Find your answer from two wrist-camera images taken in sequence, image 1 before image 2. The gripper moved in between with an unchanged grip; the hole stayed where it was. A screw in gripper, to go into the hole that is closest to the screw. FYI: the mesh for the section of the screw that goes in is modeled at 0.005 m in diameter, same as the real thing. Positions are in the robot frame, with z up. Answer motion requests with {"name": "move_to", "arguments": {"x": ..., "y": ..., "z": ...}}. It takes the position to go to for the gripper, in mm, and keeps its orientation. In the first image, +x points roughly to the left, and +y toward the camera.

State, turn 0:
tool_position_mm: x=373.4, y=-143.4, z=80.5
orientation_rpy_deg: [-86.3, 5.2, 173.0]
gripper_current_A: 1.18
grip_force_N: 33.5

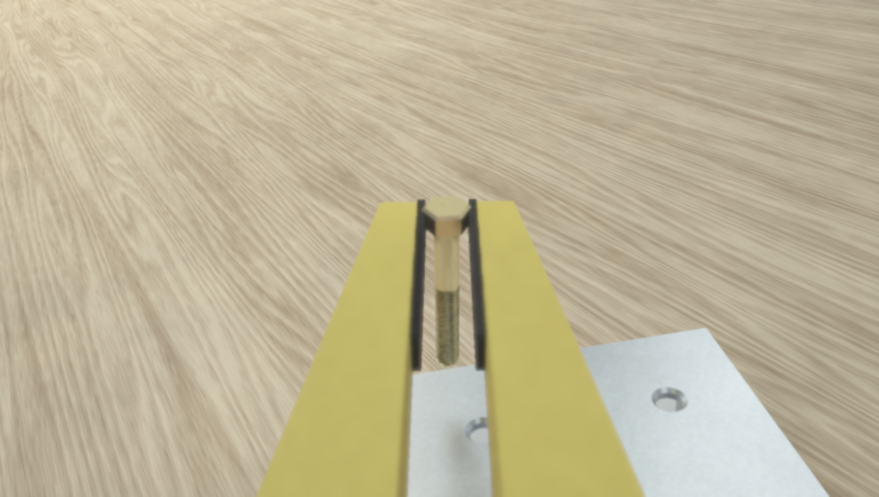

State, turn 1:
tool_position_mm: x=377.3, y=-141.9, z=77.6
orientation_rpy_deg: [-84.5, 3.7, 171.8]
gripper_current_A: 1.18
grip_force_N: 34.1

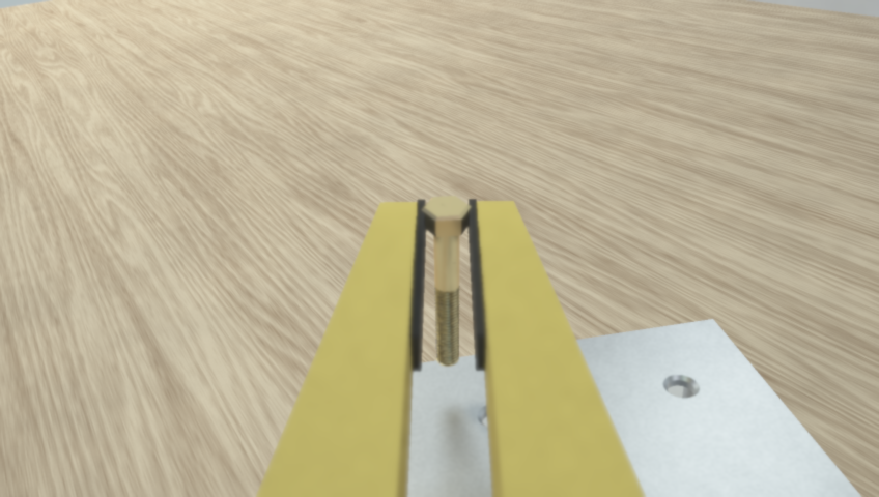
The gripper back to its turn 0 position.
{"name": "move_to", "arguments": {"x": 373.4, "y": -143.4, "z": 80.5}}

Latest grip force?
34.1 N
